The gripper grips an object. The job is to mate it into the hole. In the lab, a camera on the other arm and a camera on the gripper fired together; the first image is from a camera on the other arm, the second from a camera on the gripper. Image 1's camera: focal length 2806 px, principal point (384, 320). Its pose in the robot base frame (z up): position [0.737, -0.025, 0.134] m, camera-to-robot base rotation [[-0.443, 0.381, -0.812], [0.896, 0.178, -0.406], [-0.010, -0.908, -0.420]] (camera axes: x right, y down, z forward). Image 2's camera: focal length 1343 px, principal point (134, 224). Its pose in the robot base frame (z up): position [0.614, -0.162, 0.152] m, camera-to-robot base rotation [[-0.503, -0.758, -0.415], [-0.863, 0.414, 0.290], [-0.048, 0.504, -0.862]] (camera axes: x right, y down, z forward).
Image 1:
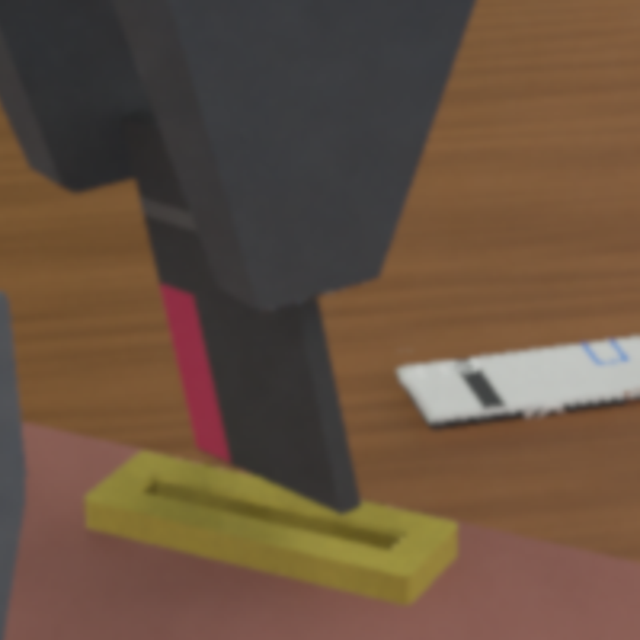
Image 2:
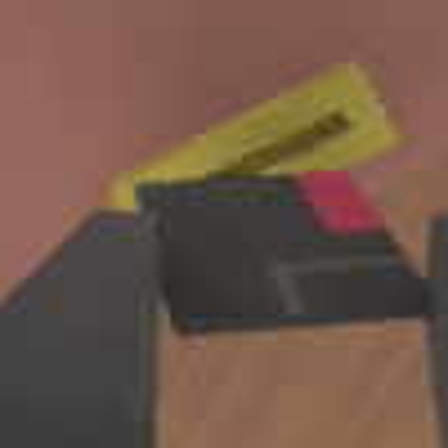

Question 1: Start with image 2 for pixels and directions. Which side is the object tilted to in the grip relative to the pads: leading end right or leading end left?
left

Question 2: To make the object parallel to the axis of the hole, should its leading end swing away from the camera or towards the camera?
towards

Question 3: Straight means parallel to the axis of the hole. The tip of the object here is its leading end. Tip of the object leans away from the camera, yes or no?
Yes

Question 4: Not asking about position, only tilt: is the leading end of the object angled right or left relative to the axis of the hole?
left

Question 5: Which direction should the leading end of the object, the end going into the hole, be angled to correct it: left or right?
right

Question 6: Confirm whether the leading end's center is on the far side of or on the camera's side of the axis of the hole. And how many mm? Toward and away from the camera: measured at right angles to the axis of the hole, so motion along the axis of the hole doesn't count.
0 mm

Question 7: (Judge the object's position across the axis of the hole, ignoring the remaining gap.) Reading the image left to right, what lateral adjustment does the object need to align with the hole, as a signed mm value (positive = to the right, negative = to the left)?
+1 mm

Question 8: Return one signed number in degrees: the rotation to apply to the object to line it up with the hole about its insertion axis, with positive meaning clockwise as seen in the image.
-29
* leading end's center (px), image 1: (276, 478)
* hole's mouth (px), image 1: (269, 511)
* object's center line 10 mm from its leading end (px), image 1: (253, 373)
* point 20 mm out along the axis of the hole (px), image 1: (262, 303)
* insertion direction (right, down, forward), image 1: [0.01, 0.91, 0.42]
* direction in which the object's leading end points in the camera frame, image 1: [0.19, 0.92, 0.34]
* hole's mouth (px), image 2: (250, 167)
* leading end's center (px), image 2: (241, 183)
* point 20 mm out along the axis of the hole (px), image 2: (256, 259)
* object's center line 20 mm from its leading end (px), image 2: (278, 261)
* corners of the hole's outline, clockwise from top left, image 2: (151, 203), (343, 110), (354, 129), (163, 221)
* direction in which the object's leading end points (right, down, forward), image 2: [-0.12, -0.41, 0.91]
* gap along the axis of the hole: 4 mm
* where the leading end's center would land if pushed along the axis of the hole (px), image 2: (240, 168)
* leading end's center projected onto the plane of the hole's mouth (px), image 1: (277, 516)

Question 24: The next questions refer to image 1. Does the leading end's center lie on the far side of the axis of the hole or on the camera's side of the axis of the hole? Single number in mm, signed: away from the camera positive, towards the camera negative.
-1

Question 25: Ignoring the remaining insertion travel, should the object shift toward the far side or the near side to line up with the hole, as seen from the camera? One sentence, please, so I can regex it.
It should shift toward the far side.
